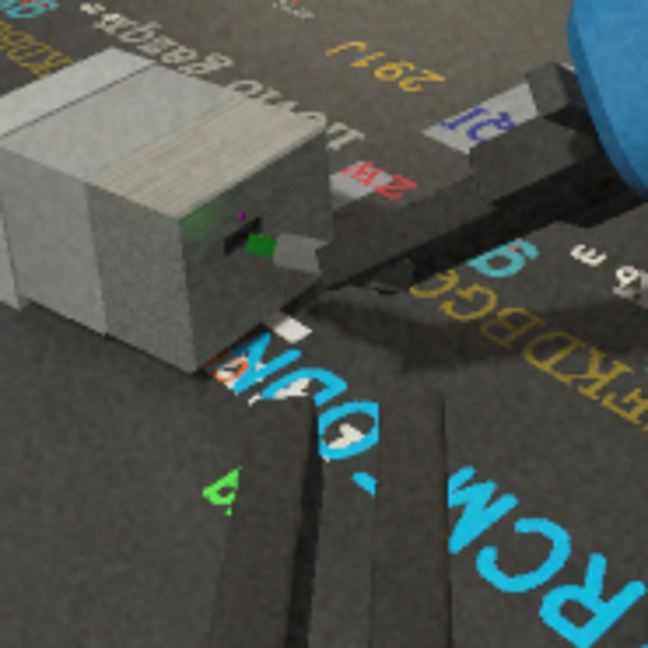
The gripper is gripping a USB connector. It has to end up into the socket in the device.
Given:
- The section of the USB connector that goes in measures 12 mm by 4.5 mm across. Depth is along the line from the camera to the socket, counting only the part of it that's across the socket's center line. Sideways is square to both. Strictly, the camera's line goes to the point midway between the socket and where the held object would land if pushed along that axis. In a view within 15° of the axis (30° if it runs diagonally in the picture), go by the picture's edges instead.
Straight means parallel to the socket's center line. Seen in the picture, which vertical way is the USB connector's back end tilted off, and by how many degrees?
Up, 6°
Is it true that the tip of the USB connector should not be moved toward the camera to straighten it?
No
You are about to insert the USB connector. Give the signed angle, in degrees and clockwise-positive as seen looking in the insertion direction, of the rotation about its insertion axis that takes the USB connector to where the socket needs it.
-34°
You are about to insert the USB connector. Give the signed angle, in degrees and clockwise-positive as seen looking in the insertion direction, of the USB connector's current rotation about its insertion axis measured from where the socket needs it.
+34°
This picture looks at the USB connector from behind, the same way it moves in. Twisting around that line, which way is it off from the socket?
Clockwise.
